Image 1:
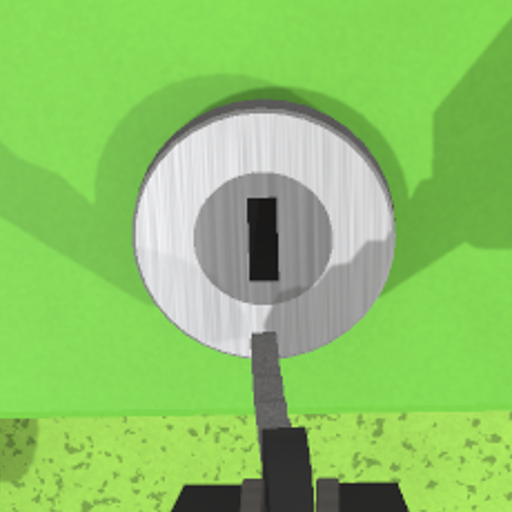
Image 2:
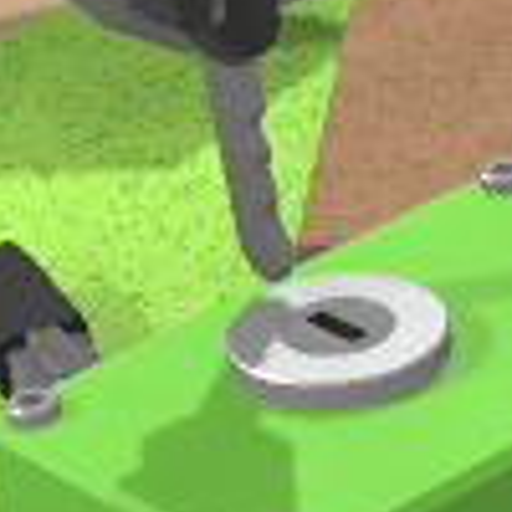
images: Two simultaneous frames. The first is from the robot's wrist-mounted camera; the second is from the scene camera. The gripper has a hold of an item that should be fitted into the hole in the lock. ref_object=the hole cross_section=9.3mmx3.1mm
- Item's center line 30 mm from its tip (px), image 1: (280,479)
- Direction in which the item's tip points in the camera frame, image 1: [-0.03, -0.47, 0.88]
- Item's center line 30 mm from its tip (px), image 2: (232,66)
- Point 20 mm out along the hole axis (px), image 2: (320,181)
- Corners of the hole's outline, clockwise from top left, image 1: (246,197), (276,197), (279,280), (249,281)
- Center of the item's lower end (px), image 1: (263,353)
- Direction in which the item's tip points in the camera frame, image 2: [0.11, 0.78, 0.62]
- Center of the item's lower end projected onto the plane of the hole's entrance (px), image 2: (276,296)

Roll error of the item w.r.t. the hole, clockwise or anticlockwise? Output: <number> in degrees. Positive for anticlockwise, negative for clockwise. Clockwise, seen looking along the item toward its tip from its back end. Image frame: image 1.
0

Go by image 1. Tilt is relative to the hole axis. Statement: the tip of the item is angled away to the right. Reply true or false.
false

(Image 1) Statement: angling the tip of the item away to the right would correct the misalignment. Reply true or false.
true
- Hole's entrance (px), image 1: (263,239)

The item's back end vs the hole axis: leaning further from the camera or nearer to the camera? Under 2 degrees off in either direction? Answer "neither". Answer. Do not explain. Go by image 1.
neither
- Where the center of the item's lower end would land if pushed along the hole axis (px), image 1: (264,343)
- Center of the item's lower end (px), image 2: (274,277)
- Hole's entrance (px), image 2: (337,326)

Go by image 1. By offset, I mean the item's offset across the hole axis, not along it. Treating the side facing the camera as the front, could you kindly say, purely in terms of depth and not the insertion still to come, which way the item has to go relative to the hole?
Toward the front
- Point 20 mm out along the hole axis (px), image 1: (256,311)
